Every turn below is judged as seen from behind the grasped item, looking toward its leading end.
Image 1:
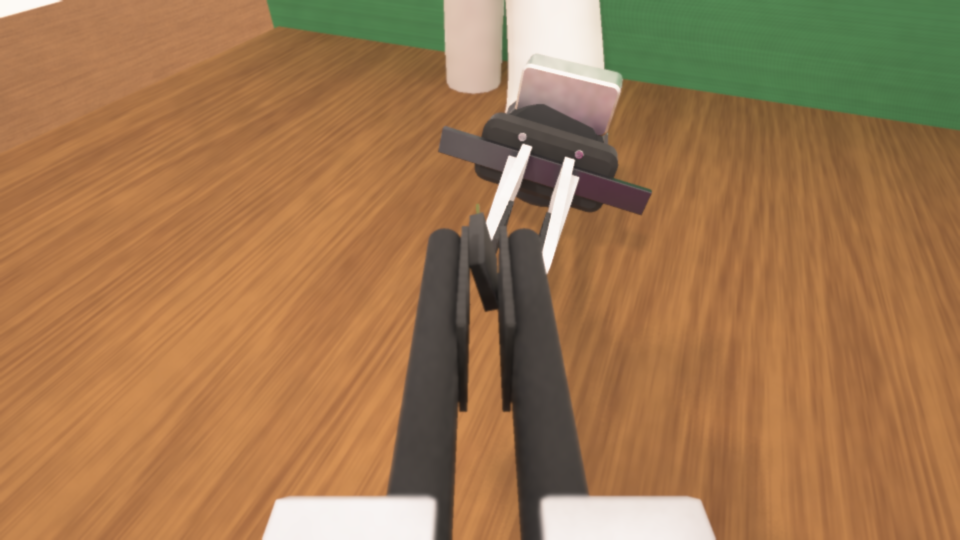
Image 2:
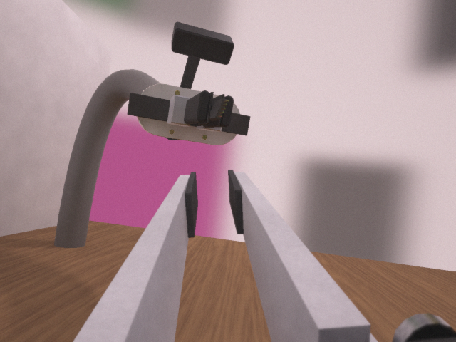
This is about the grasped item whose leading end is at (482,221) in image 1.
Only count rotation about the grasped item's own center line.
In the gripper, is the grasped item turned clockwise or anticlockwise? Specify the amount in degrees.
Anticlockwise, 15°
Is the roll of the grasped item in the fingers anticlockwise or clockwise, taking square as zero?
Anticlockwise
